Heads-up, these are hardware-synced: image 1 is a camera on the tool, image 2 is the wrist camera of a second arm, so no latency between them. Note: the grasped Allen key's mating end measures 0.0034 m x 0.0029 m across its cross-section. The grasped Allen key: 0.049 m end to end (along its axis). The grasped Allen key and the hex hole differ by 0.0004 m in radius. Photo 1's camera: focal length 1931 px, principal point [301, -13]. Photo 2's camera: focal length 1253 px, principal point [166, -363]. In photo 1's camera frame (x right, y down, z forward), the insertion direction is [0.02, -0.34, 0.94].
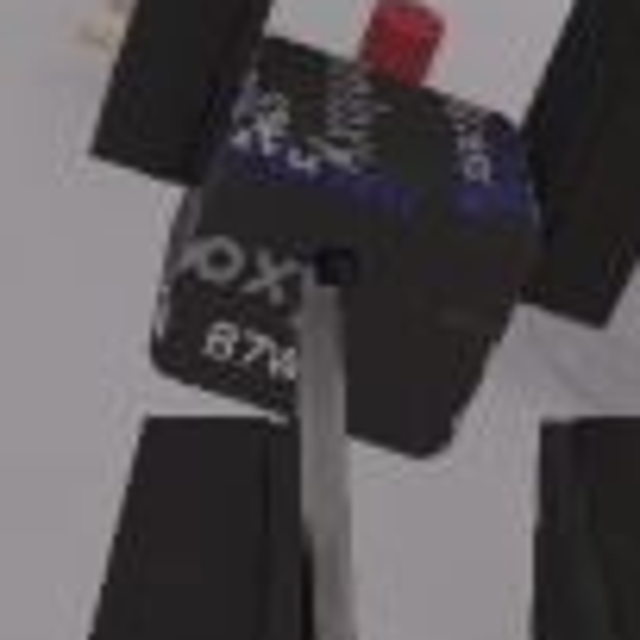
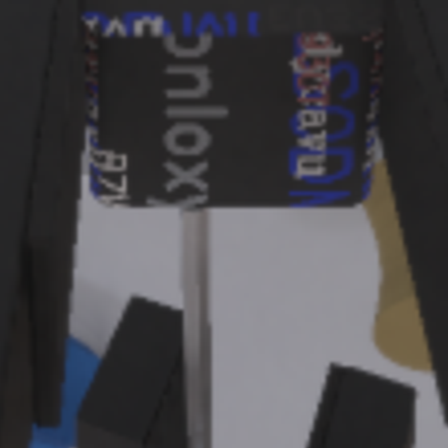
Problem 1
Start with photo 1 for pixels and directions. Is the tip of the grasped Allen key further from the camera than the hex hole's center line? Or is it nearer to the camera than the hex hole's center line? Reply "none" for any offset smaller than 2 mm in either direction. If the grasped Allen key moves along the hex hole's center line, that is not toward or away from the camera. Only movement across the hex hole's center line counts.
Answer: none
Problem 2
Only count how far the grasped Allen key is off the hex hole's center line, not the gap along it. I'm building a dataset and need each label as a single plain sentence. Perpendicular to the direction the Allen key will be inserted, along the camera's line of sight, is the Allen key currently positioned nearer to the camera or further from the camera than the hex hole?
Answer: It is positioned nearer to the camera.
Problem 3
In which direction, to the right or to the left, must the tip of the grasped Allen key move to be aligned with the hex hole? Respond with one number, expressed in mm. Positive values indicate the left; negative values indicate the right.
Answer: -1
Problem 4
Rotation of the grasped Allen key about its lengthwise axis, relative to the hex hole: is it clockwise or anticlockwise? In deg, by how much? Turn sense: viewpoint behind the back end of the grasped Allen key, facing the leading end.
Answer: Can't tell exactly from this view: somewhere between 0 deg and 39 deg anticlockwise. A closer look or another angle would help.
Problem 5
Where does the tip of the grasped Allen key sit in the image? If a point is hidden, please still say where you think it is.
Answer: [319, 308]
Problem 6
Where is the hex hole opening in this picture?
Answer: [335, 269]
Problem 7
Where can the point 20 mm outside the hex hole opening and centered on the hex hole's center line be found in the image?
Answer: [335, 396]
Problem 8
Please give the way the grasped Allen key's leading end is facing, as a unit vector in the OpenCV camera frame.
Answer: [-0.01, -0.35, 0.94]
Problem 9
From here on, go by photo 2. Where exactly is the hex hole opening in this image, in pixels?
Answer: [210, 135]
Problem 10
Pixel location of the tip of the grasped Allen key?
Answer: [194, 200]
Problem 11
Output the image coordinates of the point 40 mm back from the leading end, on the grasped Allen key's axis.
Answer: [199, 444]
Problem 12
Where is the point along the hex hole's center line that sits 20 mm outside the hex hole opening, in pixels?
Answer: [207, 270]
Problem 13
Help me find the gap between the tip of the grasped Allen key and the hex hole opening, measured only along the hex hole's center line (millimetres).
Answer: 9 mm
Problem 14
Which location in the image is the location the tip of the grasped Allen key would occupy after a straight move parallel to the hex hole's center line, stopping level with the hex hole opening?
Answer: [194, 139]
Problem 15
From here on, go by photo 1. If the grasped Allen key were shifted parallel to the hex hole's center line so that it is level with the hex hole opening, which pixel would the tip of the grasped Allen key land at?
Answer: [320, 258]
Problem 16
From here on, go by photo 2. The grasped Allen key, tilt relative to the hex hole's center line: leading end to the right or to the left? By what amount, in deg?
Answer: Left, 1 deg
